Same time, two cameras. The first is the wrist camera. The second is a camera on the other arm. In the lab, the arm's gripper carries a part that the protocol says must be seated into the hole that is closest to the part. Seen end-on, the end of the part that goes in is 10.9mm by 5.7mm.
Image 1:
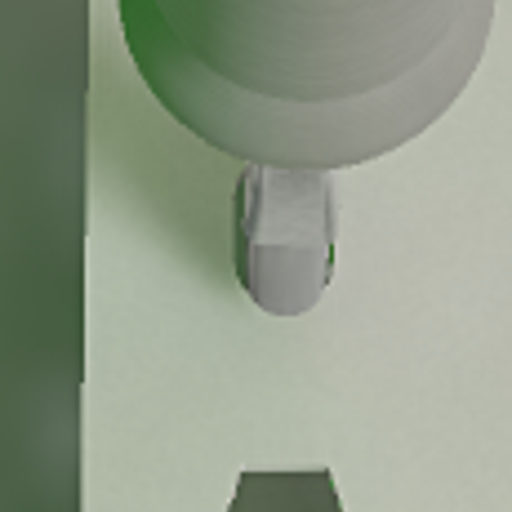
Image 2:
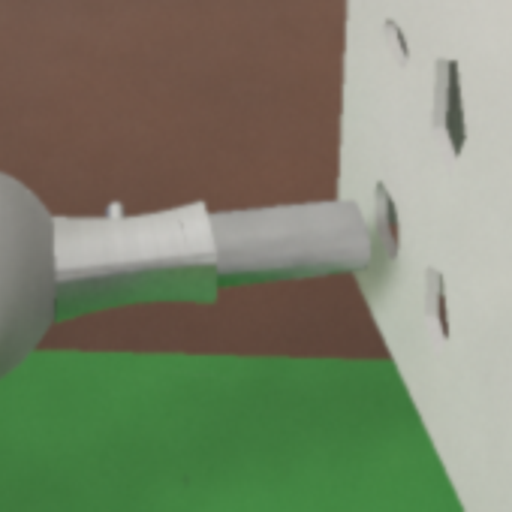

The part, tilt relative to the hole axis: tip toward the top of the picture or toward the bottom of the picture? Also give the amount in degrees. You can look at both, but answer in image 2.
0 deg
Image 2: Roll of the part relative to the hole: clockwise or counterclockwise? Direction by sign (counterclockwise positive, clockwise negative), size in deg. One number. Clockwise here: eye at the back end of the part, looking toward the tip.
-3
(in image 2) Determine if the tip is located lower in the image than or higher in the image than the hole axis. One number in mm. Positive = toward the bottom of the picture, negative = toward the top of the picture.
1.3
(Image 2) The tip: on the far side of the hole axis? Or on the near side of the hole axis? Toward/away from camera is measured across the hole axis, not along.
Near side
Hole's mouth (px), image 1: (283, 228)
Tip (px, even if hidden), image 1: (287, 248)
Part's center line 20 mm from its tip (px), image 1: (295, 132)
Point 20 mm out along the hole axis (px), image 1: (291, 113)
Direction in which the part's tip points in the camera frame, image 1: [0.00, 0.27, 0.96]
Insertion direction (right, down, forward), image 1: [0.00, 0.27, 0.96]
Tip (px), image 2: (360, 233)
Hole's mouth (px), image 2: (386, 219)
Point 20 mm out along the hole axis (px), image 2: (216, 238)
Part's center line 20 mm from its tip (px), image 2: (184, 253)
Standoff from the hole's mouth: 3.9 mm
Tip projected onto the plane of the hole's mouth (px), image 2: (392, 230)
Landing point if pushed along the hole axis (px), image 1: (285, 268)
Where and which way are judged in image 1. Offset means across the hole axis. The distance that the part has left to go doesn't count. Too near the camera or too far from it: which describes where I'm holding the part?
Too near the camera.
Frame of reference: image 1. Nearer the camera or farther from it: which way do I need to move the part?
Farther from it.
